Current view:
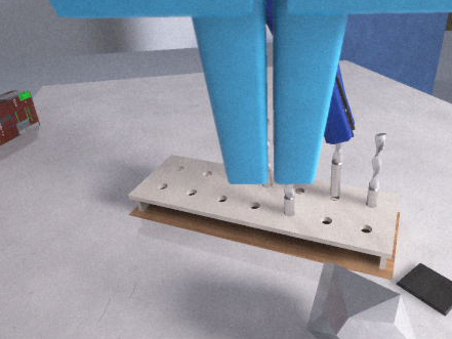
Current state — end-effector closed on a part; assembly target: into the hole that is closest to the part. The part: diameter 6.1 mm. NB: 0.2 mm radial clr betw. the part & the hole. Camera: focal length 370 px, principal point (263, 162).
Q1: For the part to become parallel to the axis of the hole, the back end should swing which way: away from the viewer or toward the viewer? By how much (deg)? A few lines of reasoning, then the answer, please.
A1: If it were straight, the part would be seen about 52° from end-on
It's seen about 40° from end-on
Its back end leans 52 - 40 = 12° toward the viewer, so its leading end points away from the viewer
So: away, 12°

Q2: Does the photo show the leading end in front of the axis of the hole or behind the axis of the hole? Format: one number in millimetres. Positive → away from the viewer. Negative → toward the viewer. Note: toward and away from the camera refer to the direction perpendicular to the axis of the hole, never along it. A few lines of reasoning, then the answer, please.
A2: Leading end at (334, 193), hole at (334, 197)
Gap along the axis ≈ 2.9 mm
Pushed straight in, it lands at (334, 197)
Its miss has a component of 0.1 px away from the viewer
Scale that way ≈ 0.99 px/mm
Offset = 0.1 / 0.99 = 0.1 mm
So: 0.1
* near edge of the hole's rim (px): (334, 200)
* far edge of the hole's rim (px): (334, 194)
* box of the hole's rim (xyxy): [329, 194, 339, 200]
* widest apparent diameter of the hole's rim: 11 px
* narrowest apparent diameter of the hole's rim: 6 px
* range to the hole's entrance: 23.7 cm
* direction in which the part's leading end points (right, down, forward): [0.09, 0.71, 0.70]
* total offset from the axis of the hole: 0.2 mm
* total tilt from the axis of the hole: 12°
